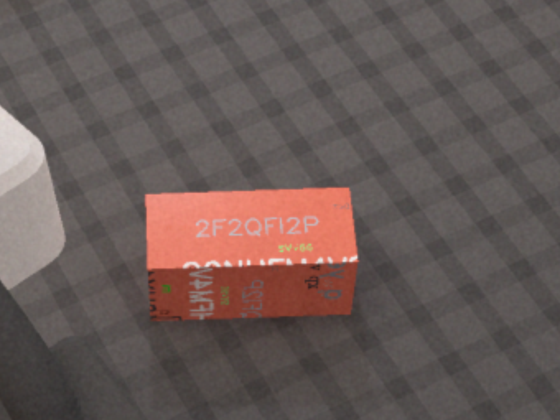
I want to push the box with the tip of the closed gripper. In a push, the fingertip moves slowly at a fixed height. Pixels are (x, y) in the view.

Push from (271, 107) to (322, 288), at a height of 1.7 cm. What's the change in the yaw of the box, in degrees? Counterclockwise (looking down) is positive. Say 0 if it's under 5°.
-51
